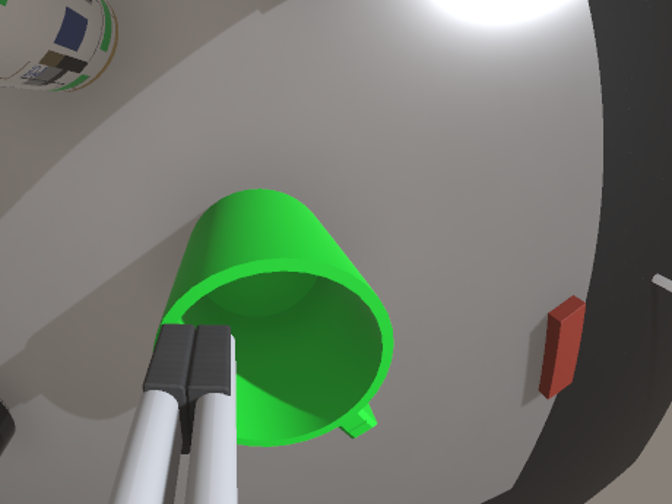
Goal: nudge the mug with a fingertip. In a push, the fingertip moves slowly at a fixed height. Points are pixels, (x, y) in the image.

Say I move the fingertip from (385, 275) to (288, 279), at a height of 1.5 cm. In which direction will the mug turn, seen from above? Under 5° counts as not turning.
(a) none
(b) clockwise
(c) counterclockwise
a
